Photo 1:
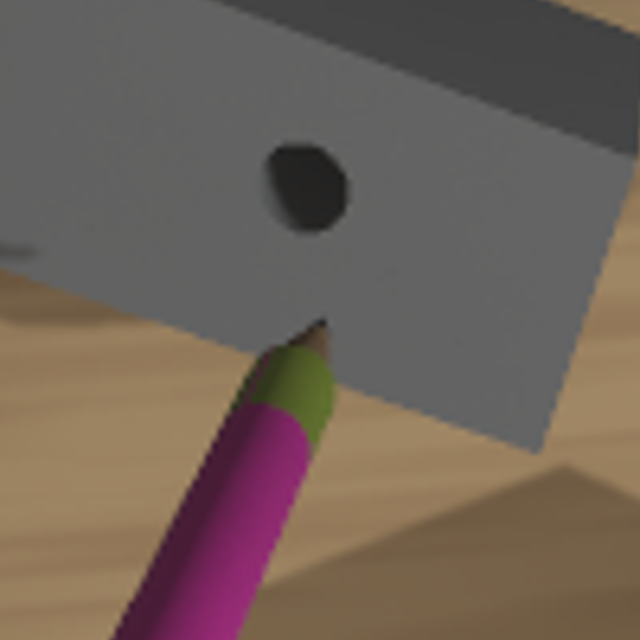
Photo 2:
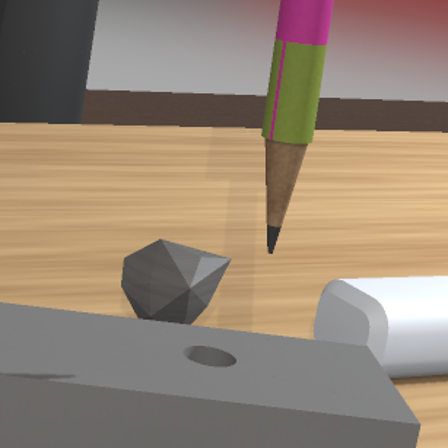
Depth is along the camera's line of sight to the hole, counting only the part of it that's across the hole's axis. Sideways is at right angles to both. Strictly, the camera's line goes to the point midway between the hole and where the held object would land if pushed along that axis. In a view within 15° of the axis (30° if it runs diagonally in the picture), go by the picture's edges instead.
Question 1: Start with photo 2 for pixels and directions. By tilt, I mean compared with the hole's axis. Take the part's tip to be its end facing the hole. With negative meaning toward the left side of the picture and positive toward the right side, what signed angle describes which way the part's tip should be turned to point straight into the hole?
-2°

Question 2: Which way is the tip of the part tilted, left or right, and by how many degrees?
Right, 2 degrees

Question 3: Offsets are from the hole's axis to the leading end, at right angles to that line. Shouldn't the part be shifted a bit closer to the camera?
No

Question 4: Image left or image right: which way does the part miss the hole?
Image right
